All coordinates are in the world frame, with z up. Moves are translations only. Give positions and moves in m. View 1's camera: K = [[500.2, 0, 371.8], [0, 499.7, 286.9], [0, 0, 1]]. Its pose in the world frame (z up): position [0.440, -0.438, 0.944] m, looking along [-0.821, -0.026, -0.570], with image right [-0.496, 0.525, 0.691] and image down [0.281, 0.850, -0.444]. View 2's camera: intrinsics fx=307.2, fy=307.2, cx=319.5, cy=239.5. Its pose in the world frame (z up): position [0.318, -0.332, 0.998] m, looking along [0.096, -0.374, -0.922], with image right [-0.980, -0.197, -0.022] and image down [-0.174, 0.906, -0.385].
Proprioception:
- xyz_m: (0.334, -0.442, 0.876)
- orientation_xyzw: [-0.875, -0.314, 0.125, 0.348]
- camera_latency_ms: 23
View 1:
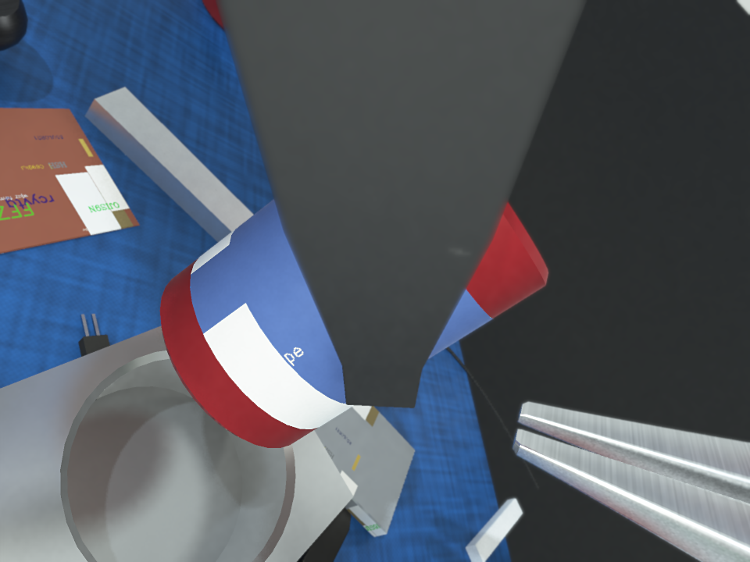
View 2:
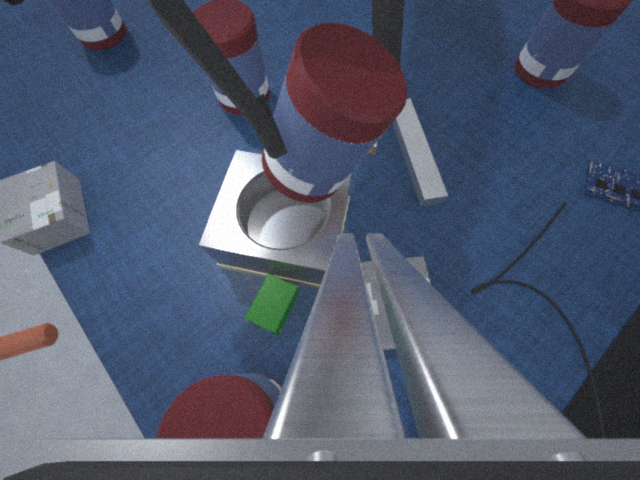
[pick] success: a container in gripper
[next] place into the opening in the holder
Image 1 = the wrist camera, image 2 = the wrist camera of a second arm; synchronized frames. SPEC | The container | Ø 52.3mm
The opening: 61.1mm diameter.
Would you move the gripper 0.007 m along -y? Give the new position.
(0.334, -0.449, 0.876)
